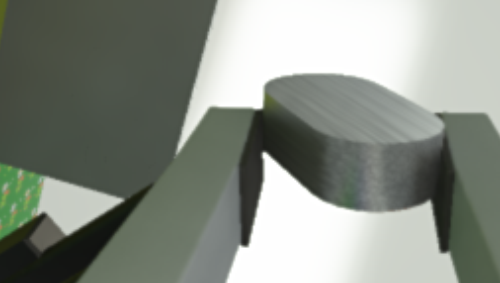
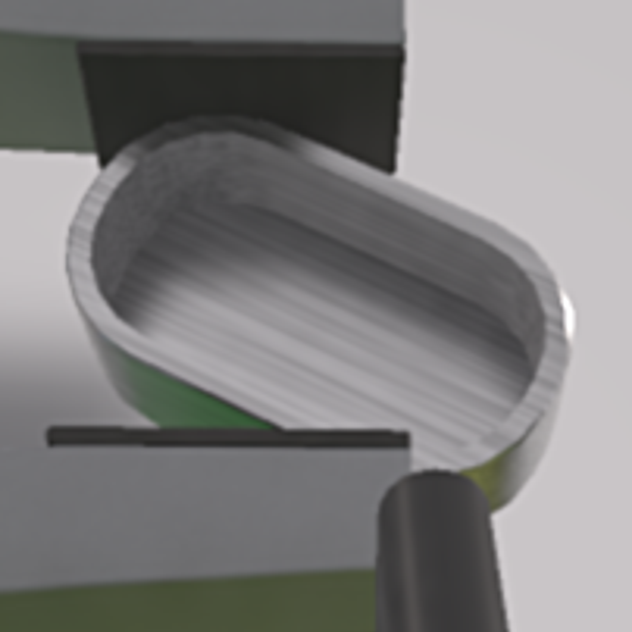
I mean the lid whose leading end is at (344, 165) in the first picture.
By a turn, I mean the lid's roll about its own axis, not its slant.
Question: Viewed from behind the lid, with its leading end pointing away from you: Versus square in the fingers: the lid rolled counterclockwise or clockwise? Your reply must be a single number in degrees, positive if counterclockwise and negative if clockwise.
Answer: 28

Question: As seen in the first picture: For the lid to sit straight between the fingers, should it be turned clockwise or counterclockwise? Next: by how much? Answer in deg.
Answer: 28 degrees clockwise
